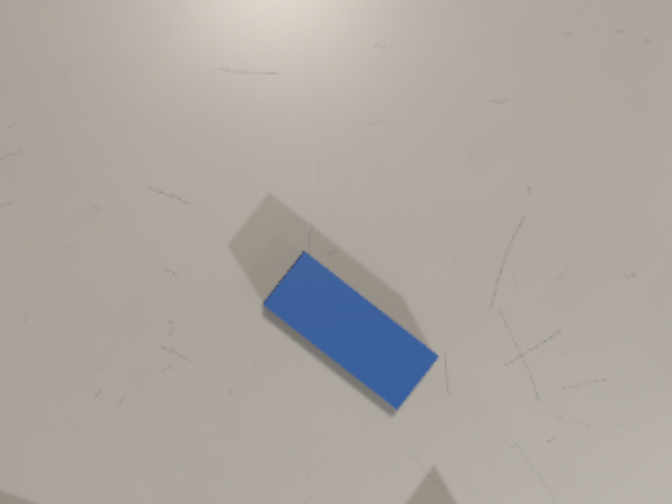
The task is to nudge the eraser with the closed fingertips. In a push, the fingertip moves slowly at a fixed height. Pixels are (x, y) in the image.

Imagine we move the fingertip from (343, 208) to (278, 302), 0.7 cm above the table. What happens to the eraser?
It slides, and turns counterclockwise by about 45° (seen from above).
